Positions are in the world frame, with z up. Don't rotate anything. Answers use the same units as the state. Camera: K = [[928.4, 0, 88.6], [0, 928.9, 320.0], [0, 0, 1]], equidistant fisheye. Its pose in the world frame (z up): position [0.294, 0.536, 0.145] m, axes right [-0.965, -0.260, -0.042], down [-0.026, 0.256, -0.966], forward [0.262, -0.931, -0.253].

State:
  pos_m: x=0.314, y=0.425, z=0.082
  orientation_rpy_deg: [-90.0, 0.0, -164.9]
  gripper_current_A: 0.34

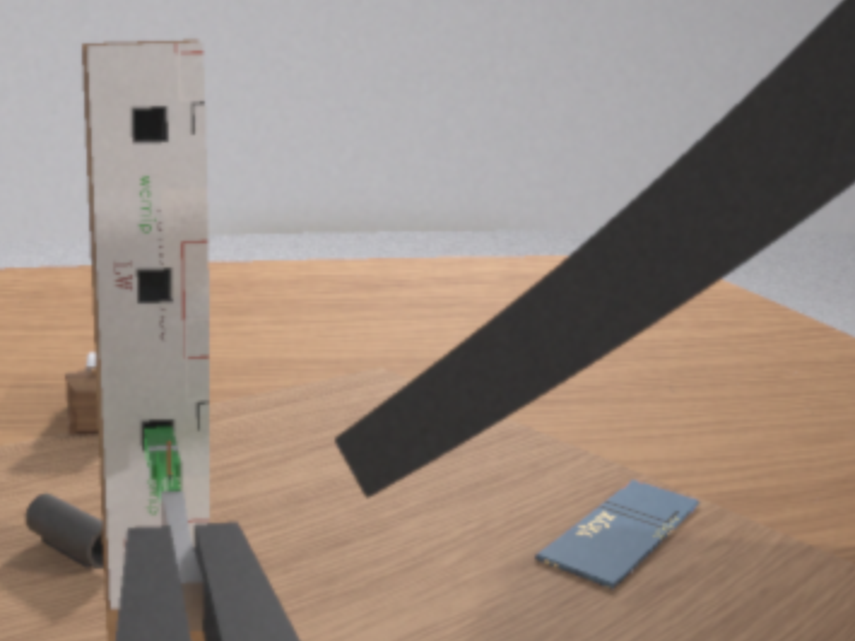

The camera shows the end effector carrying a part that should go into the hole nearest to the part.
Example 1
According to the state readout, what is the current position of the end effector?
x=0.314, y=0.425, z=0.082
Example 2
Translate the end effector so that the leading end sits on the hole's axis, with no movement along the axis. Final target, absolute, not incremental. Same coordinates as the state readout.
x=0.314, y=0.425, z=0.082
